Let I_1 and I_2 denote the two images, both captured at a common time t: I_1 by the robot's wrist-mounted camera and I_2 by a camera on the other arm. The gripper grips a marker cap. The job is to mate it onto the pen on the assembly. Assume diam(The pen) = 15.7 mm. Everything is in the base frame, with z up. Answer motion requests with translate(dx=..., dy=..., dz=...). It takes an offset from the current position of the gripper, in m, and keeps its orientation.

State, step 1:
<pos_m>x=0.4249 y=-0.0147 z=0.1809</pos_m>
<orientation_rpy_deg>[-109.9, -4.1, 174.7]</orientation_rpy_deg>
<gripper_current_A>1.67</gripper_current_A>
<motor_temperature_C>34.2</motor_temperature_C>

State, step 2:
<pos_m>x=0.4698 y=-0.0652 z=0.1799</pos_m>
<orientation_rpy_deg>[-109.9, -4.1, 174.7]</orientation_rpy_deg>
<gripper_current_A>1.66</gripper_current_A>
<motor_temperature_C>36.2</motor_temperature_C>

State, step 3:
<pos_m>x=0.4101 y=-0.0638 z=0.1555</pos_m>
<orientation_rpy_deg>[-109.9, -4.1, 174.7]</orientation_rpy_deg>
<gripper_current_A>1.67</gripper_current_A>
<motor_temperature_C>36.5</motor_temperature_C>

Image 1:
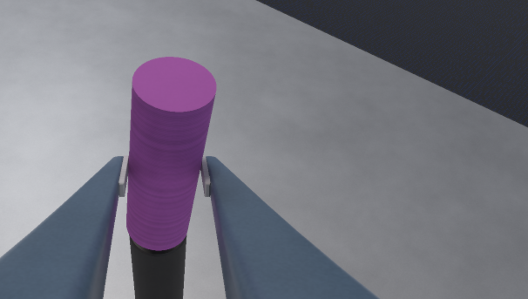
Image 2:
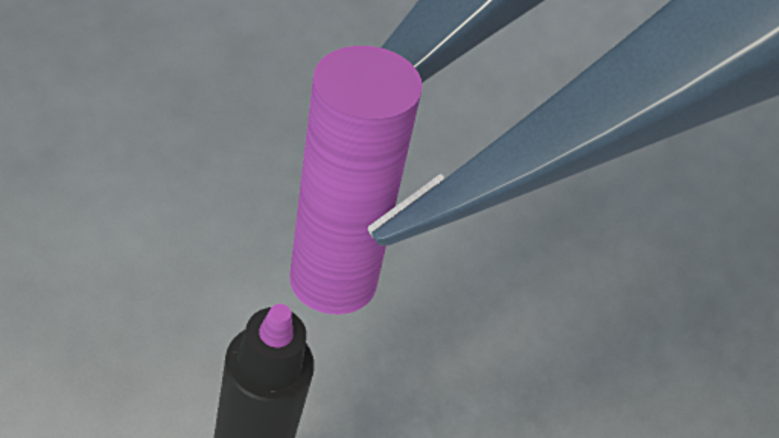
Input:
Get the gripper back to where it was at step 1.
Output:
translate(dx=0.0148, dy=0.0491, dz=0.0254)
